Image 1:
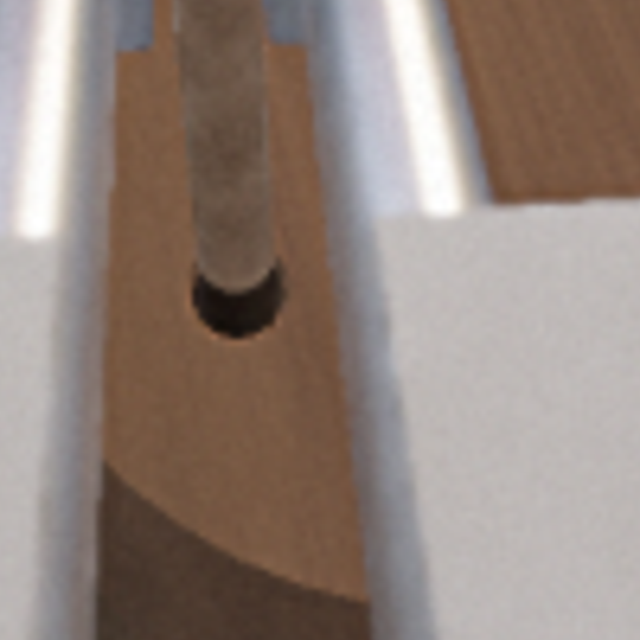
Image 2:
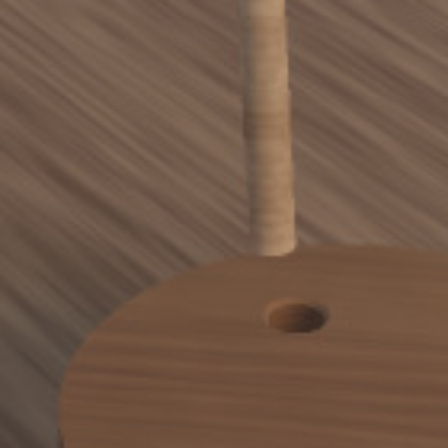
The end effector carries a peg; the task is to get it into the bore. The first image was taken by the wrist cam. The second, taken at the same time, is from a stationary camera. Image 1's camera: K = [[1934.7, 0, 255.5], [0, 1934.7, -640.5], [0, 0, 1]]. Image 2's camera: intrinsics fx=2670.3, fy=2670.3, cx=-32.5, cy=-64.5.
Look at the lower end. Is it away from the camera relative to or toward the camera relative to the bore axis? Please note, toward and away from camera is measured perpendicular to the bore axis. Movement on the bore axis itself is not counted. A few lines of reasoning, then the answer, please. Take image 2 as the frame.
Image 2: lower end at x=272, y=245, bore at x=296, y=315
Image 1: lower end at x=235, y=252, bore at x=237, y=289
Let g be the gap along the axis, d the offset away from image 2's camera, and s the offset to the right in image 2
s ≈ -3.1 mm
In image 2 it looks 9.0 mm out along the axis: 0.84 g + 0.54 d = 9.0
In image 1 it looks -0.1 mm across the axis (right is positive): -0.96 d - 0.28 s = -0.1
Solving: g = 10.1 mm, d = 1.0 mm
Answer: away
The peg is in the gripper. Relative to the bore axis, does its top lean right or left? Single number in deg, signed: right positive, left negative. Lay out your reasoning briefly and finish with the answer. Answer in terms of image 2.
Lower end at x=272, y=245
30 mm back along its center line: x=262, y=36
If it were straight, that would be at x=272, y=40
The difference has a component of 9.8 px left
At about 7.96 px/mm, that's 9.8 / 7.96 = 1.2 mm
Its top leans asin(1.2 / 30) = 2° that way, so its lower end points right
Answer: -2
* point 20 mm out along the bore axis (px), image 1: x=233, y=134
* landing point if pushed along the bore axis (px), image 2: x=272, y=310
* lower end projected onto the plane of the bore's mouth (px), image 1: x=237, y=328
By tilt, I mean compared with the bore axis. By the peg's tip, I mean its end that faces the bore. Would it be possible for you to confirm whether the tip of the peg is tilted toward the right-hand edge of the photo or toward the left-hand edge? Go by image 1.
It is tilted toward the right-hand edge.
